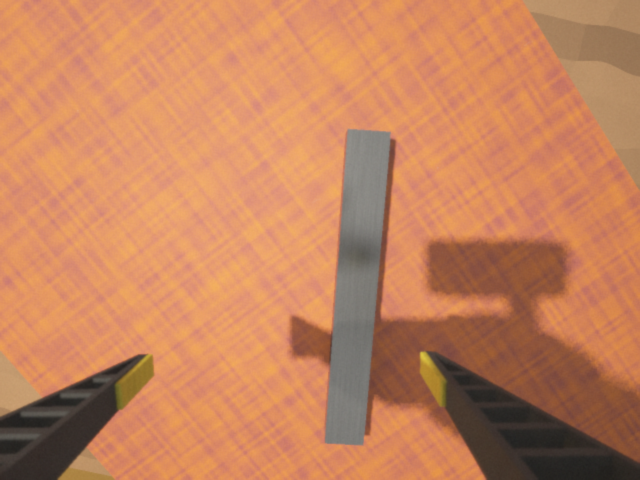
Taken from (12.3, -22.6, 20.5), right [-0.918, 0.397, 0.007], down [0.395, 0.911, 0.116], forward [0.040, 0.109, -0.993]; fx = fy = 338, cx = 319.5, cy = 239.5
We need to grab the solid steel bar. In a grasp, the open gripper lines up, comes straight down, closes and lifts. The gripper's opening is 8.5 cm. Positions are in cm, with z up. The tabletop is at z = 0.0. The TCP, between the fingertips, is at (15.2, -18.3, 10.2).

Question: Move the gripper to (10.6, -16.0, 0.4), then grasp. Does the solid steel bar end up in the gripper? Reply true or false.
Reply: true
